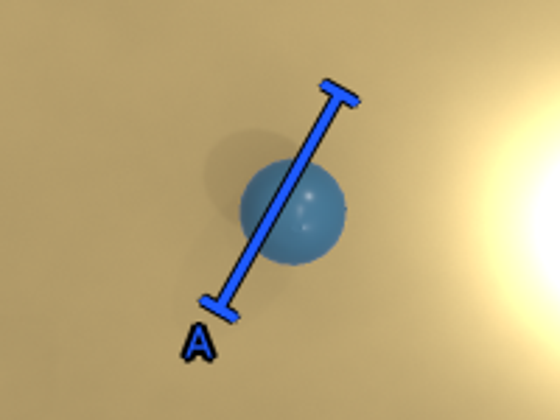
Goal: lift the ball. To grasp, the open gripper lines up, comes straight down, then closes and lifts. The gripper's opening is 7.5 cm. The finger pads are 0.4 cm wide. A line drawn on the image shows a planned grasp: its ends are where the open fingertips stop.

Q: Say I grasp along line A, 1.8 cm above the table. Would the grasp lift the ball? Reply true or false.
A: true
